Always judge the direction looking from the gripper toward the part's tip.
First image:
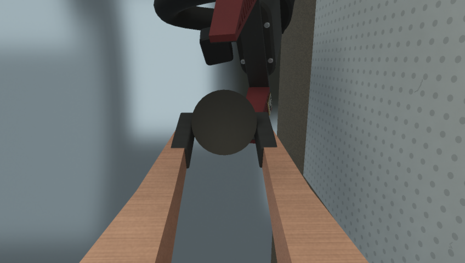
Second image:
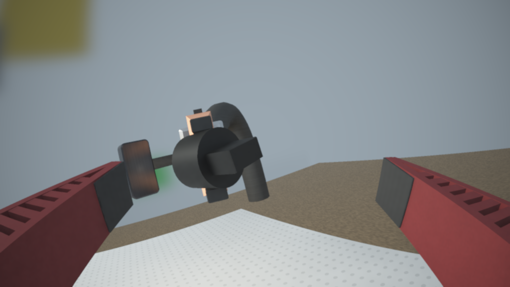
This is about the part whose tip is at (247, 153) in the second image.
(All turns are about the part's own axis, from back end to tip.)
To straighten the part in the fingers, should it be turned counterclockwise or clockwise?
Counterclockwise
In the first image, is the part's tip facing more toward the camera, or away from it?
Away
